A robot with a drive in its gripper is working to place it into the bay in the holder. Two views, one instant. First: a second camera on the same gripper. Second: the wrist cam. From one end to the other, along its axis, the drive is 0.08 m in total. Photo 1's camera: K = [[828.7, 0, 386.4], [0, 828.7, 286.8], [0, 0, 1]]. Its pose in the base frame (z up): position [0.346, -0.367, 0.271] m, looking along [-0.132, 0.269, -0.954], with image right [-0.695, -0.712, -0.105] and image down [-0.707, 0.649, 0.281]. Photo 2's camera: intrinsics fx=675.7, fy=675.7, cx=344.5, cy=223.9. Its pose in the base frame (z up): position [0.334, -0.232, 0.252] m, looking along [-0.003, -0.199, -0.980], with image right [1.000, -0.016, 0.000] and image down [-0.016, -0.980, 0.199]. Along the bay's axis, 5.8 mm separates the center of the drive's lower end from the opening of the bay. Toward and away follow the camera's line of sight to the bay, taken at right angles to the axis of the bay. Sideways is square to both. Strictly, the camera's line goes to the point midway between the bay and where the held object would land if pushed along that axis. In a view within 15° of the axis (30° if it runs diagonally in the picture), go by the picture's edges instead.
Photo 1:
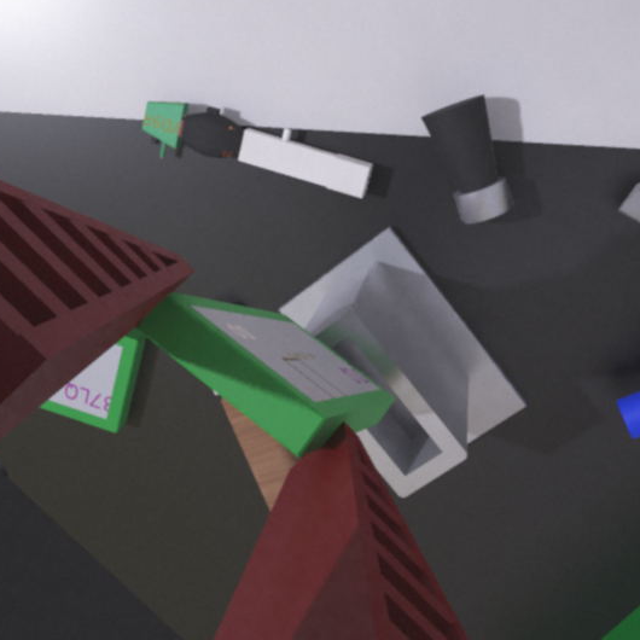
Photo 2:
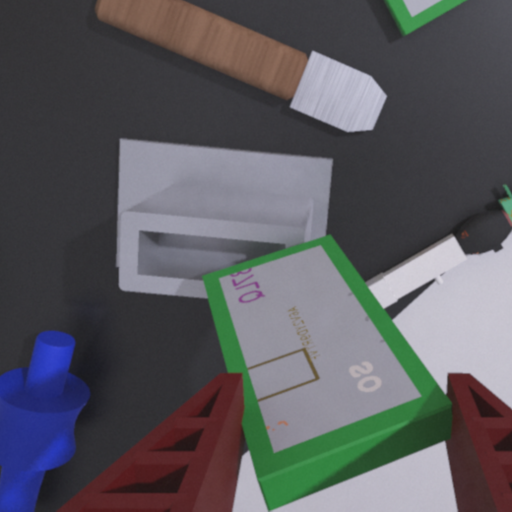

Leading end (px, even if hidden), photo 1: x=331, y=368
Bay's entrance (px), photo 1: x=377, y=407
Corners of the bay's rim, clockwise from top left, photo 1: x=311, y=362, x=348, y=335, x=443, y=452, x=405, y=476
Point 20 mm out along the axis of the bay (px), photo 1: x=368, y=440
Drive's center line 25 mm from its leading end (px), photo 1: x=307, y=369
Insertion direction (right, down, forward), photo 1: [0.10, -0.28, 0.95]
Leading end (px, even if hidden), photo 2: x=270, y=266
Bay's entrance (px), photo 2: x=211, y=259
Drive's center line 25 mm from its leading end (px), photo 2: x=291, y=309
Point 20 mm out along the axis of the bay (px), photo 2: x=196, y=278
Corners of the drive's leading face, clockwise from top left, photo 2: x=203, y=275, x=328, y=235, x=333, y=257, x=211, y=298
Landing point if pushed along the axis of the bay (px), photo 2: x=272, y=261
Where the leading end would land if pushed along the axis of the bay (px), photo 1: x=334, y=360

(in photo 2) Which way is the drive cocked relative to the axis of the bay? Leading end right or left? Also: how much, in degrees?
Left, 21.6°

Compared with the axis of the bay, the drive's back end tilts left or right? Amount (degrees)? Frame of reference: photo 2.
Right, 21.6°

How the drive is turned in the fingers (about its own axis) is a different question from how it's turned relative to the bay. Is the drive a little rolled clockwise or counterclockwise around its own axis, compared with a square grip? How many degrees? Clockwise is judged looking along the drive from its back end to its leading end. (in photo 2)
Counterclockwise, 11.3°

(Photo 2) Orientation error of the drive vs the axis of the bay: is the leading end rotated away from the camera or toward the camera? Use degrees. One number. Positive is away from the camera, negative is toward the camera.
-0.9

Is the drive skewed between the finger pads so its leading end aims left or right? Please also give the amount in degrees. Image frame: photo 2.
Left, 17.8°

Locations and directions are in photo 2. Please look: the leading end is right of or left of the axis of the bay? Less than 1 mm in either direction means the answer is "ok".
Right

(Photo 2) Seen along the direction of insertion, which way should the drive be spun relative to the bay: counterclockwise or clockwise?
It should be spun clockwise.

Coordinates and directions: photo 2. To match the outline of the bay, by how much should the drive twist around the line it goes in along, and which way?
Clockwise, 18.7°.
